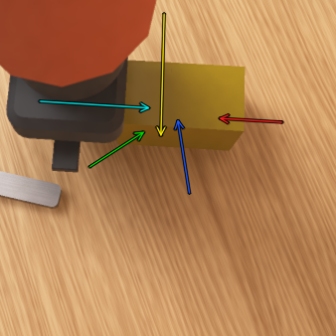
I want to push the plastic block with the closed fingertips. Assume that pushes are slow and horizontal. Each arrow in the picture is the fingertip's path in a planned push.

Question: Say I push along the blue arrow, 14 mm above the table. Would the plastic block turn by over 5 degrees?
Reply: No

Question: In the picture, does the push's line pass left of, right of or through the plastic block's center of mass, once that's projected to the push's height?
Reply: Through it

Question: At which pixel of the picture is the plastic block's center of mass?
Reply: (177, 107)

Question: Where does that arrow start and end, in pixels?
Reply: From (189, 193) to (178, 120)
